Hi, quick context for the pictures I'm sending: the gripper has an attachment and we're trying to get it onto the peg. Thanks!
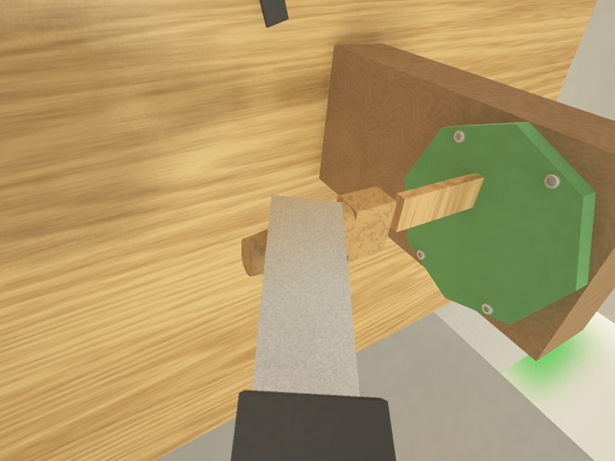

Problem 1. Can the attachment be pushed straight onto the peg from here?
Yes. It's lined up and straight, so slide it straight on.
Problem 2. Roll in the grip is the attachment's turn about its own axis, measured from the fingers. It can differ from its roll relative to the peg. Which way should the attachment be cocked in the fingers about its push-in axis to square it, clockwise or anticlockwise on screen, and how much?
clockwise, 8°
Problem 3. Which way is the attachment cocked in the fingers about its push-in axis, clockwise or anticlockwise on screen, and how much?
anticlockwise, 8°
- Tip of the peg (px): [396, 213]
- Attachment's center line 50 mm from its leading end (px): [270, 250]
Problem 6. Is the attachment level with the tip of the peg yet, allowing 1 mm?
No
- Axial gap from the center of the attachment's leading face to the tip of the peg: 9.1 mm
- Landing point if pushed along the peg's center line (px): [396, 213]
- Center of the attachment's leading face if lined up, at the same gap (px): [379, 218]
